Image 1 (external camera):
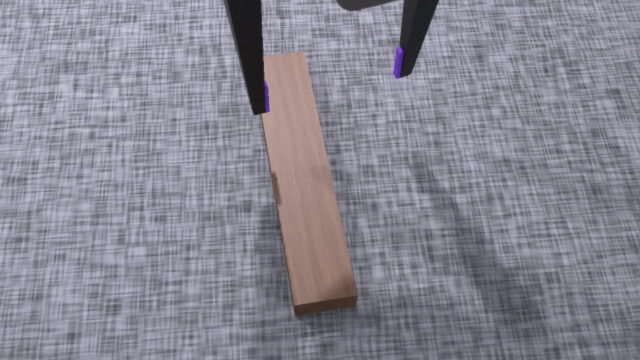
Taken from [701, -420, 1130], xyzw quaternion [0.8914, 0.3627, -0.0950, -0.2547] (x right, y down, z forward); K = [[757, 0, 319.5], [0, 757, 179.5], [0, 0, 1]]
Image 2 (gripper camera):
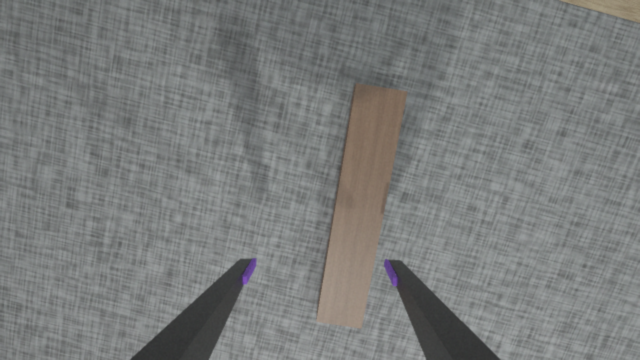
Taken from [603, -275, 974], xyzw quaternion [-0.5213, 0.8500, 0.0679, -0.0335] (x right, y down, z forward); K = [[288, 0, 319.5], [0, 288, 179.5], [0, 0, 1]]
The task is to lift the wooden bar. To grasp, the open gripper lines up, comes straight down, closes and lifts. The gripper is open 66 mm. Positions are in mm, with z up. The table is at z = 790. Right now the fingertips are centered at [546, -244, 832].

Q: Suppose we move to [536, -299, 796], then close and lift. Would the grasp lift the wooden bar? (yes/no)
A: no
